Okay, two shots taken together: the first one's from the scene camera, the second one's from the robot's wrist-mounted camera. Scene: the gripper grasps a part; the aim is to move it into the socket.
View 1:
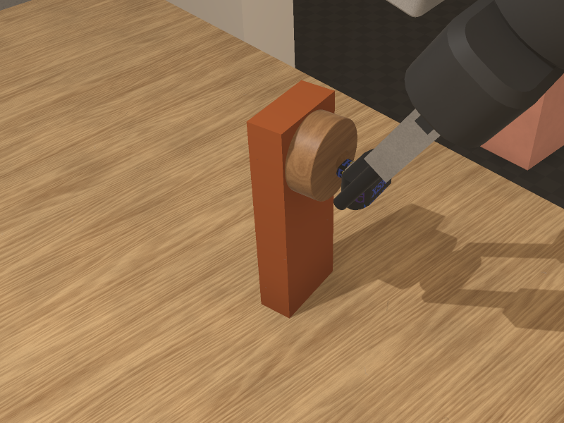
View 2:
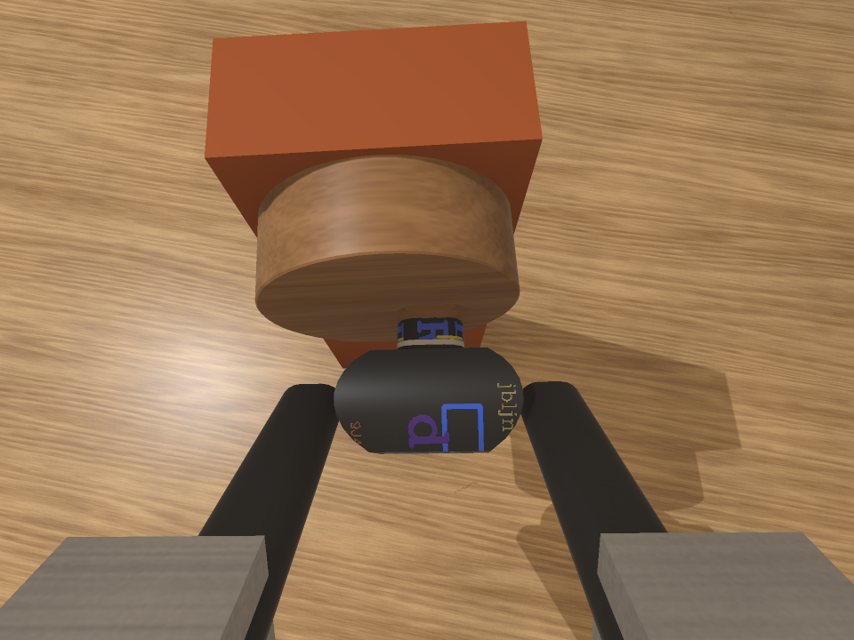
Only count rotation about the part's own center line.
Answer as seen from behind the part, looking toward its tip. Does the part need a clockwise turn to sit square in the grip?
yes
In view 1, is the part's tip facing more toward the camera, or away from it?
away
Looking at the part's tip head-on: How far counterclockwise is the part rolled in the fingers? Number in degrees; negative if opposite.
-4
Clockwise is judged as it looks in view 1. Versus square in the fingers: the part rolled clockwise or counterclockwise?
counterclockwise
